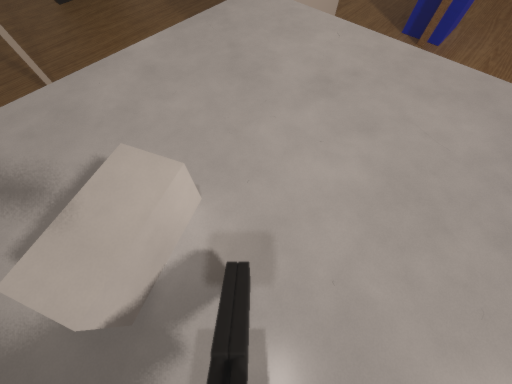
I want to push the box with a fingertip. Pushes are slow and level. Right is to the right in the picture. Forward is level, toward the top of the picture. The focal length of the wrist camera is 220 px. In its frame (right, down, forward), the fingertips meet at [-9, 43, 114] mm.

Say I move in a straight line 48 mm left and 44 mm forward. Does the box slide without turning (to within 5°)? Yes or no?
No
